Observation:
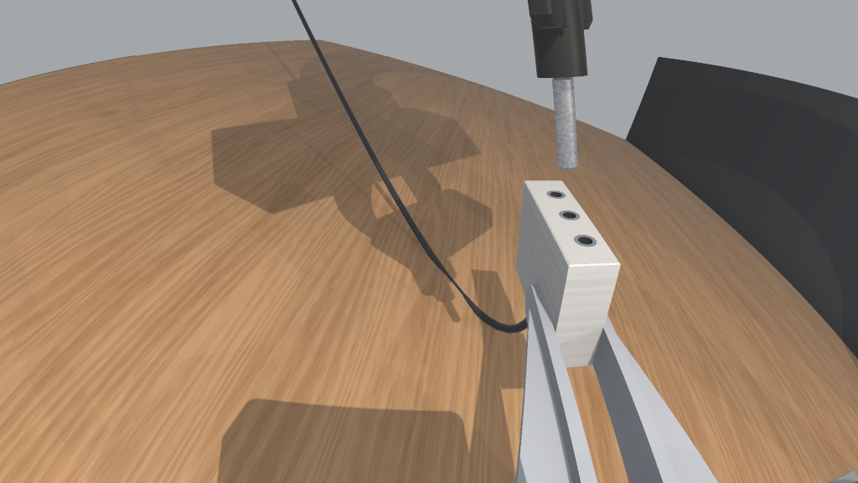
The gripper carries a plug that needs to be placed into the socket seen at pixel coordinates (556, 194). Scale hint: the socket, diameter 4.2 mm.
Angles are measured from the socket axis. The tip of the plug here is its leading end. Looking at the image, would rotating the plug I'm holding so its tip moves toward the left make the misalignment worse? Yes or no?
No

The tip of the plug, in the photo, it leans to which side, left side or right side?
right

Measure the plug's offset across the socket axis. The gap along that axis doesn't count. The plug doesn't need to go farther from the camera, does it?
Yes, it does.

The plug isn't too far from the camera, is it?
No, it isn't.

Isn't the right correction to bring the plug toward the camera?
No

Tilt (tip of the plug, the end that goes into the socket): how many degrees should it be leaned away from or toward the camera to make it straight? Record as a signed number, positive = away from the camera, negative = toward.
4°

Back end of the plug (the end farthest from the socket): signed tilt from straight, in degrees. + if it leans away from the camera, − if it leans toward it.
4°

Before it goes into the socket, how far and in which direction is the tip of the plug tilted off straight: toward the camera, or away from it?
4° toward the camera
